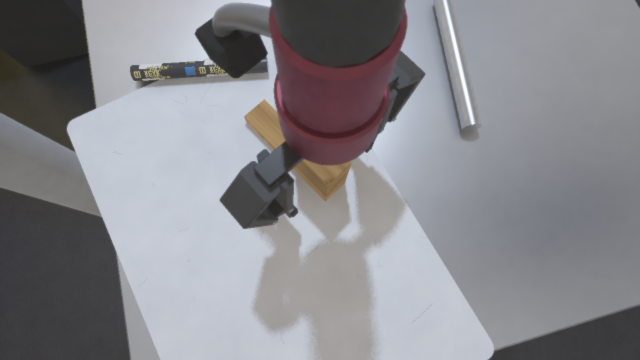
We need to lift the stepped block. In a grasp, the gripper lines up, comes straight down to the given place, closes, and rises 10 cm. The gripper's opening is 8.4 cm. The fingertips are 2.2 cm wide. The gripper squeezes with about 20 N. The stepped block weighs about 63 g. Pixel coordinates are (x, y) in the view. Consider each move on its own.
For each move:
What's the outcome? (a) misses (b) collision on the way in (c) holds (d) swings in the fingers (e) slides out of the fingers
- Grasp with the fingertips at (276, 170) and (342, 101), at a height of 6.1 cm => c
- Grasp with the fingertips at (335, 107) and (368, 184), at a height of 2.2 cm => a
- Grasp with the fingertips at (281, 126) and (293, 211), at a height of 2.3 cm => e
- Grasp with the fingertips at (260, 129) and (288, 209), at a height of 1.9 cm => a
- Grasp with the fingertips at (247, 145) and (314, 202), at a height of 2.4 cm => b
